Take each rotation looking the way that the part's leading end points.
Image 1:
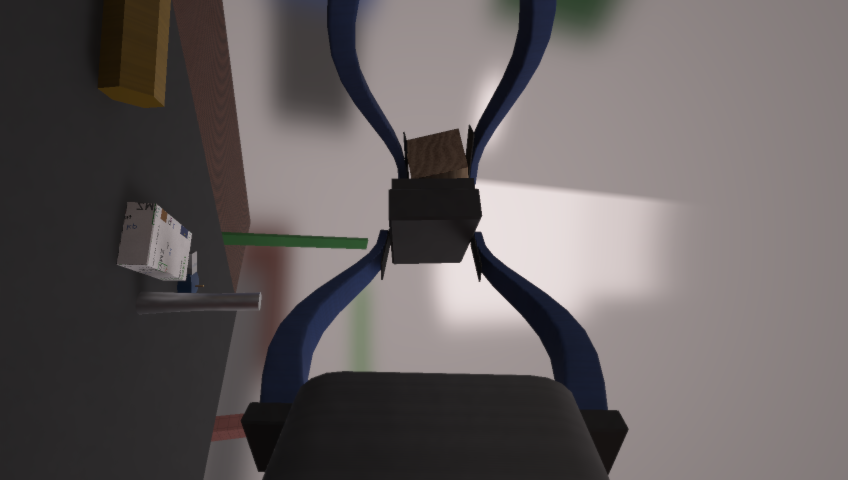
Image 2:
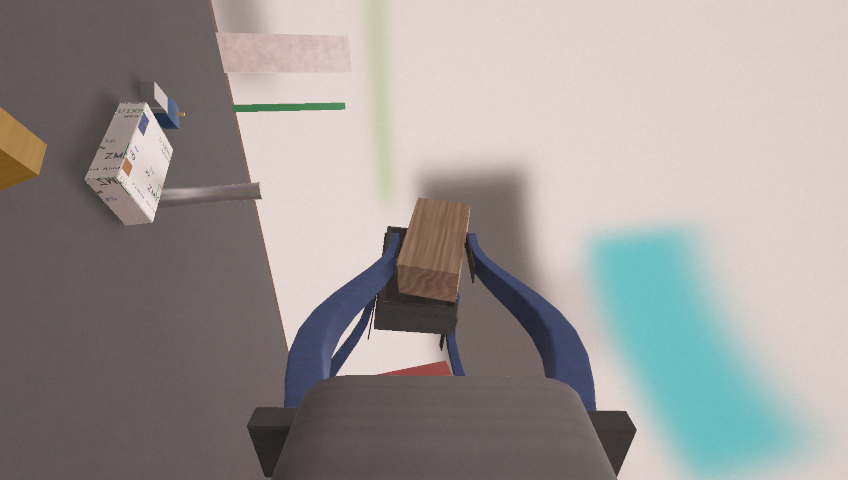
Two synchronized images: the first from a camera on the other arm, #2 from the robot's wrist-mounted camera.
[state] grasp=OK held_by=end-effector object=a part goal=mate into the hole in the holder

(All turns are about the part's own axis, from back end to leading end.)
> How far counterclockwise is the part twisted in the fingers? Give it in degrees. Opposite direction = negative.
-11

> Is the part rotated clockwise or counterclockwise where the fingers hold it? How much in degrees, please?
11° clockwise
